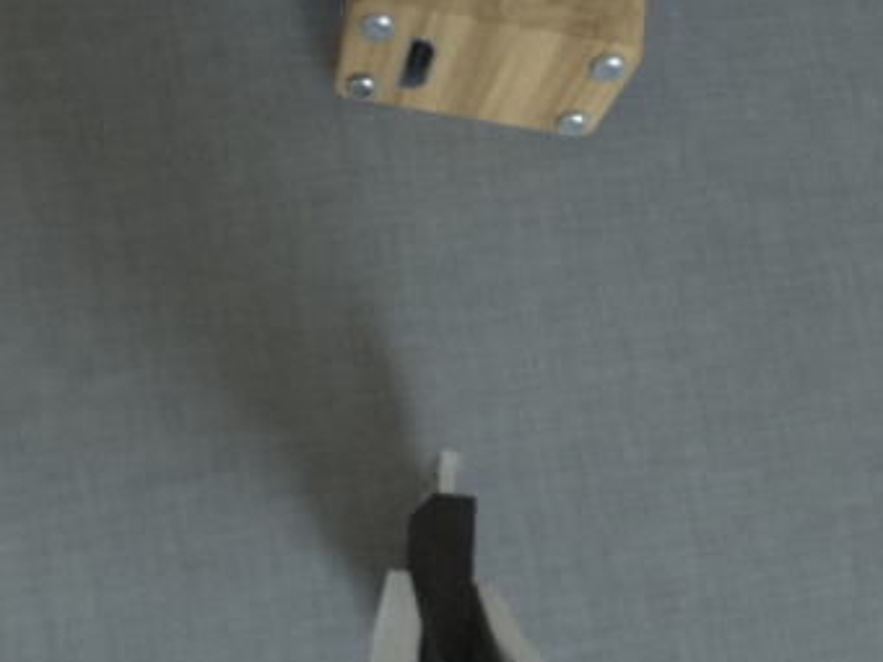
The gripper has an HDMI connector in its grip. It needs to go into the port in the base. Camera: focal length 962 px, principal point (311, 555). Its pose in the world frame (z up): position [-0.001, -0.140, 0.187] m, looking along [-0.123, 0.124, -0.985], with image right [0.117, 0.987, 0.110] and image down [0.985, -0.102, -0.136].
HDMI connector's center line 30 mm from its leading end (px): (435, 617)
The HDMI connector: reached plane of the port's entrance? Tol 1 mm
no
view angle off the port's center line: 54°
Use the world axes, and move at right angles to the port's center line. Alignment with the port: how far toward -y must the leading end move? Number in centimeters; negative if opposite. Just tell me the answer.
+1.2
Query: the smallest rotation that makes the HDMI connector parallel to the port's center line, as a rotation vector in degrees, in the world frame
[1, 4, -1]
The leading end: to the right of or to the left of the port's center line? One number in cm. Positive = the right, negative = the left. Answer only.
+1.2
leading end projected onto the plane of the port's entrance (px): (478, 80)
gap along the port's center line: 7.9 cm
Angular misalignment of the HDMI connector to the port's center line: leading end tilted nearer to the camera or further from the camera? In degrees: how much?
further, 3°
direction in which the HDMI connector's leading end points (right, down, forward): [0.08, -0.97, 0.21]
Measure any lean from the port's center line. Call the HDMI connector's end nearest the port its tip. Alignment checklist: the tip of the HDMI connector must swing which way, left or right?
right
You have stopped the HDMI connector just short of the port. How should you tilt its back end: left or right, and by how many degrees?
Left, 2°
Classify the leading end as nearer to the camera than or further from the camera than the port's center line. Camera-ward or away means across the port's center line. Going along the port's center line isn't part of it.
further
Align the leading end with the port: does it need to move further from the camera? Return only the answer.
no
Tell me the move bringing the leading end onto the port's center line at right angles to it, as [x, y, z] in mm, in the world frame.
[-2.9, -12.5, 1.3]
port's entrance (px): (417, 65)
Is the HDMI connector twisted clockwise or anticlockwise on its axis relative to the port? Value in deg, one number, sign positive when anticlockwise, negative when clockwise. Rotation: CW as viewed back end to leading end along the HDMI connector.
-1
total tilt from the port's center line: 4°
